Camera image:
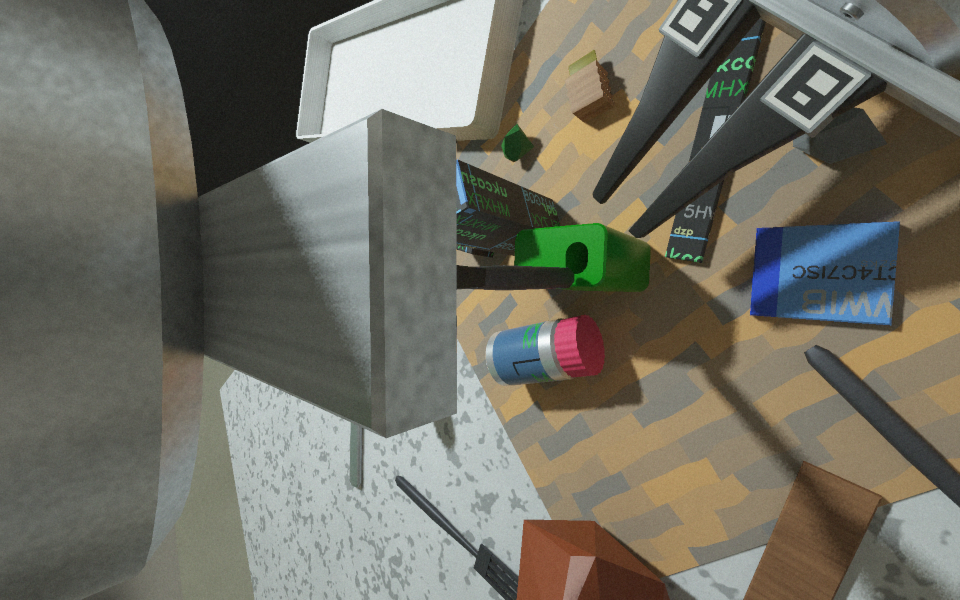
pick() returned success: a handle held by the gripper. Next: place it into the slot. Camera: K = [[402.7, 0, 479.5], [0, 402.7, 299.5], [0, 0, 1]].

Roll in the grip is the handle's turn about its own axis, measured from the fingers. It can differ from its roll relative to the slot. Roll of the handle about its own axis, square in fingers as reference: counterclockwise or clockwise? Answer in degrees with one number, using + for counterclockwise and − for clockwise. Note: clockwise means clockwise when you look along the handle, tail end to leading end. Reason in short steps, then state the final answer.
Across its leading end, its midline runs from (571, 283) to (571, 271)
Square in the fingers, that would run from (571, 283) to (571, 271)
So it's rolled about 0°
So: 0
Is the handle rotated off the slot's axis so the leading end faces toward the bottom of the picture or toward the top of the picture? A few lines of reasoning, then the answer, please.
Leading end at (571, 277)
50 mm back along its center line: (493, 277)
If it were straight, that would be at (497, 267)
The difference has a component of 11.1 px toward the bottom of the picture
At about 3.1 px/mm, that's 11.1 / 3.1 = 3.6 mm
Its tail end leans asin(3.6 / 50) = 4° that way, so its leading end points toward the top of the picture
So: up
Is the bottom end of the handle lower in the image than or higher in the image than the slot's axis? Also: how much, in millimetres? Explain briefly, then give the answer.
Leading end at (571, 277), slot at (576, 258)
Gap along the axis ≈ 3.1 mm
Pushed straight in, it lands at (574, 278)
Its miss has a component of 20.3 px toward the bottom of the picture
Scale that way ≈ 2.39 px/mm
Offset = 20.3 / 2.39 = 8.5 mm
So: 8.5 mm lower
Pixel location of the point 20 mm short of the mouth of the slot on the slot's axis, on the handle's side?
(552, 252)
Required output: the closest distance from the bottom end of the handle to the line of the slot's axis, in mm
8.6
